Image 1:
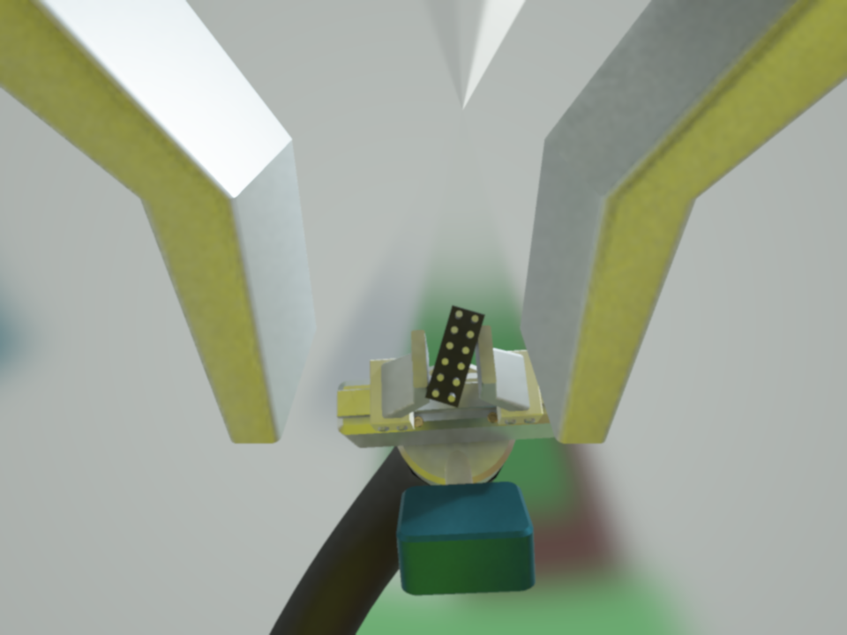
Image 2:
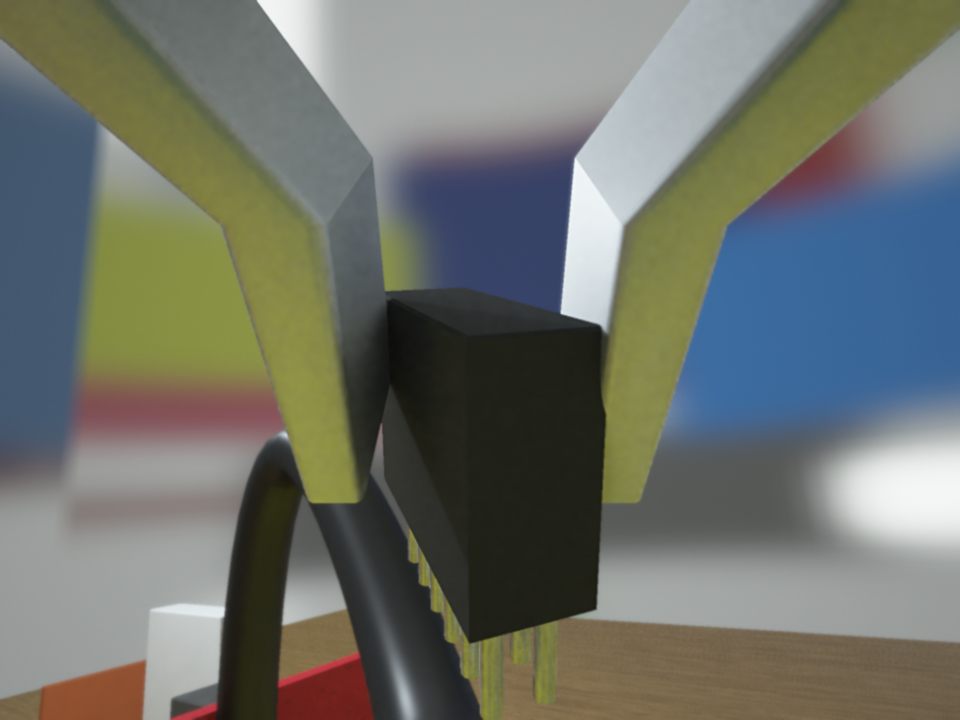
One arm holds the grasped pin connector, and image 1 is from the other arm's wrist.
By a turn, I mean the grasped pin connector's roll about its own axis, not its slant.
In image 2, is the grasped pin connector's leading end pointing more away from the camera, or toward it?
away
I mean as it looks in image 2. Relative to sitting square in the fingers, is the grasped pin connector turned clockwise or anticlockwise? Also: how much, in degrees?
anticlockwise, 20°
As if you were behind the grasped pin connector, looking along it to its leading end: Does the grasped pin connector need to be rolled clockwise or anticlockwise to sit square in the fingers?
clockwise
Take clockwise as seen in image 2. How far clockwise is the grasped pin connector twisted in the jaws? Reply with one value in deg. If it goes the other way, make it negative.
-20
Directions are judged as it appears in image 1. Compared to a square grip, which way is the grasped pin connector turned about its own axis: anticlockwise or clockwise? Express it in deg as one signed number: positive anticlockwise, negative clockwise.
-20
